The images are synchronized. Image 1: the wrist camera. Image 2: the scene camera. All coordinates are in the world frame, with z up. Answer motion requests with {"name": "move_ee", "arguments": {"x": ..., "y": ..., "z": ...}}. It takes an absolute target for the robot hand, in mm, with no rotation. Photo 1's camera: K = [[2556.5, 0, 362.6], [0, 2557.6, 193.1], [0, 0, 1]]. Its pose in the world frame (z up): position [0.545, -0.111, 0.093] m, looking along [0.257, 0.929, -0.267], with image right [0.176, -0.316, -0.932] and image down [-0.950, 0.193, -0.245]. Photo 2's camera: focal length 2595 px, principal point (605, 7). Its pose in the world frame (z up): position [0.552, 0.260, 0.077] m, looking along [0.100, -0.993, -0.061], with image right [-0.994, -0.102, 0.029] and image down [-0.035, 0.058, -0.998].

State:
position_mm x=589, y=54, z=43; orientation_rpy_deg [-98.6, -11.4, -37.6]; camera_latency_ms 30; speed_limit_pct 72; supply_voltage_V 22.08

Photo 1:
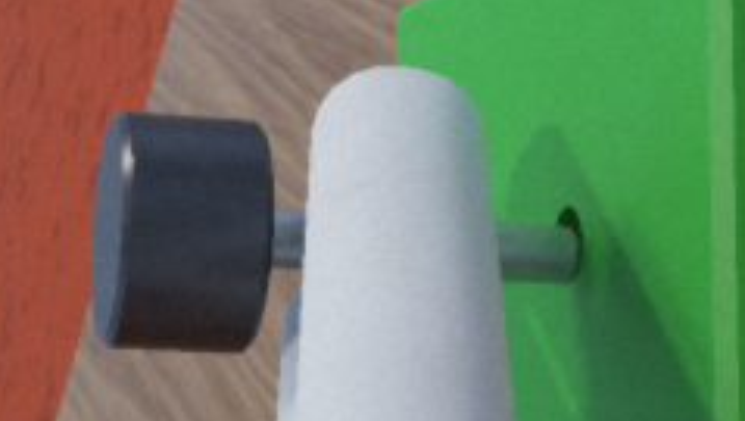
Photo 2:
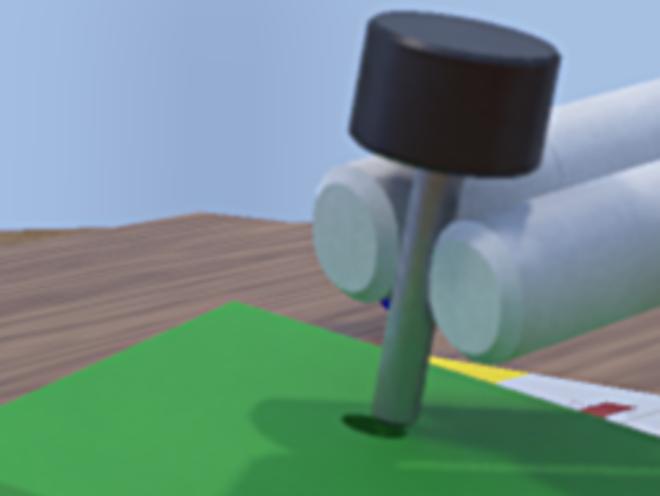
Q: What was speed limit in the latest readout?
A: 72%
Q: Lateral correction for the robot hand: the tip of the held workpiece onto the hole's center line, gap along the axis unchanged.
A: {"name": "move_ee", "arguments": {"x": 590, "y": 56, "z": 43}}
